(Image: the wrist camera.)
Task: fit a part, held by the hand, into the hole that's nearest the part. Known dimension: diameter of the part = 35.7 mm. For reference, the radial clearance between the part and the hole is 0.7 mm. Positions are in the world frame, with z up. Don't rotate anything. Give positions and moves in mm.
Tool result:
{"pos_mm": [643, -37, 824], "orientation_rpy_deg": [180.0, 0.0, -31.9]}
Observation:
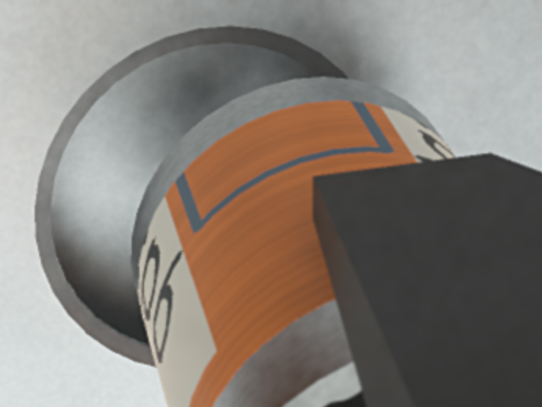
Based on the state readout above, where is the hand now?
[643, -37, 824]
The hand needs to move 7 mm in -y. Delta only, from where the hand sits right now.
[0, -7, 0]
